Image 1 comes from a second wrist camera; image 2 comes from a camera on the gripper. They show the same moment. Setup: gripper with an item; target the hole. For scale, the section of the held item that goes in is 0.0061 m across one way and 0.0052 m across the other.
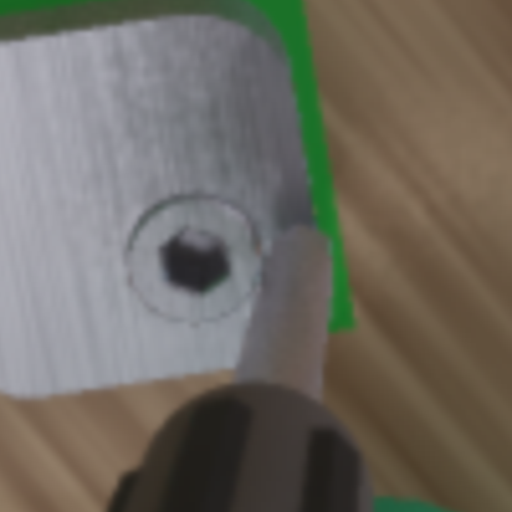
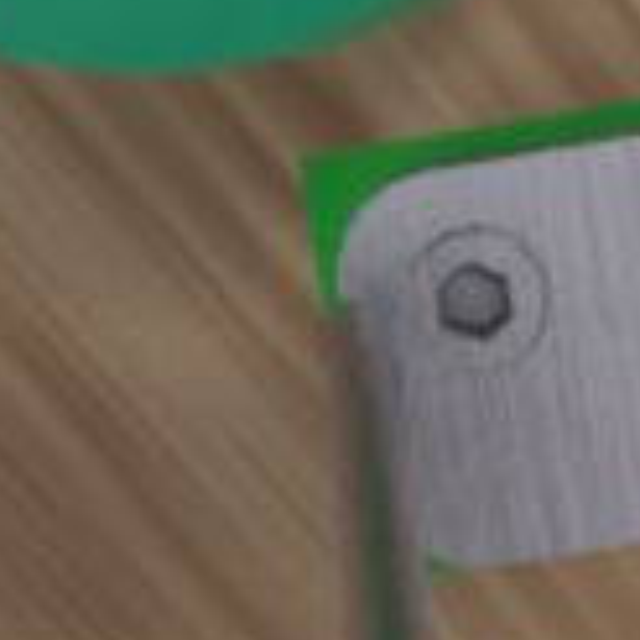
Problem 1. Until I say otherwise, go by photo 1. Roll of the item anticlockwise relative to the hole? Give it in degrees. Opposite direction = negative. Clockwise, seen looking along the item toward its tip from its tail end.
-3

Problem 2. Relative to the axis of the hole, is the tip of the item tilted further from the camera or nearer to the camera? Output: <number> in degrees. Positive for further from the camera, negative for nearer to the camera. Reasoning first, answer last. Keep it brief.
If it were straight, the item would be seen about 22° from end-on
It's seen about 9° from end-on
Its tail end leans 22 - 9 = 13° nearer to the camera, so its tip points further from the camera
Final answer: 13

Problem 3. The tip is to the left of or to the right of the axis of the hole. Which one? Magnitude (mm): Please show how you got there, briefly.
Tip at (302, 255), hole at (194, 262)
Gap along the axis ≈ 2.6 mm
Pushed straight in, it lands at (301, 244)
Its miss has a component of 107.9 px to the right
Scale that way ≈ 10.94 px/mm
Offset = 107.9 / 10.94 = 9.9 mm
Final answer: right, 9.9 mm

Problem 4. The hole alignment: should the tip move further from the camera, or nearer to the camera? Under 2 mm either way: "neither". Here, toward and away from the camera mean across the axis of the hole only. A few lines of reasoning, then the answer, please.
Tip at (302, 255), hole at (194, 262)
Gap along the axis ≈ 2.6 mm
Pushed straight in, it lands at (301, 244)
Its miss has a component of 13.3 px nearer to the camera
Scale that way ≈ 10.25 px/mm
Offset = 13.3 / 10.25 = 1.3 mm
Final answer: neither

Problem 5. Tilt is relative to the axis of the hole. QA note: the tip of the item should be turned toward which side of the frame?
Left

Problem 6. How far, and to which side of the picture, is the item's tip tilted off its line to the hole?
4° to the right
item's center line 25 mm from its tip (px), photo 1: (292, 305)
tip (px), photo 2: (359, 329)
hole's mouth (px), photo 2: (476, 302)
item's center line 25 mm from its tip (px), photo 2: (372, 453)
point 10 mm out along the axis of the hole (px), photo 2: (476, 320)
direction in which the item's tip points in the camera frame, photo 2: [-0.06, -0.45, 0.89]
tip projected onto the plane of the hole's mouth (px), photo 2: (361, 324)

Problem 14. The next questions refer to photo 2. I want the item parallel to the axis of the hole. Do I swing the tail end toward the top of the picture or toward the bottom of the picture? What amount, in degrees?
up, 13°

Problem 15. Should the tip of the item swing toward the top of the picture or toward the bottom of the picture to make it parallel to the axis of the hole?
down
